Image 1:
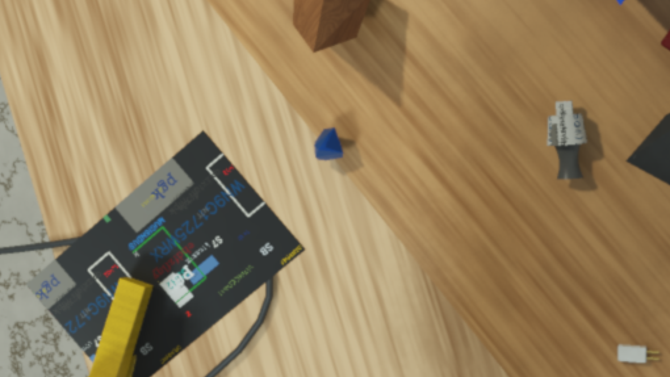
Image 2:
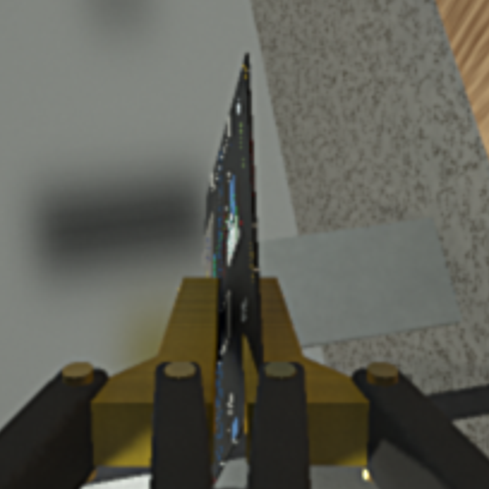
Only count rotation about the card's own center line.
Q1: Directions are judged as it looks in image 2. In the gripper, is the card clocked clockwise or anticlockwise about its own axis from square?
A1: clockwise
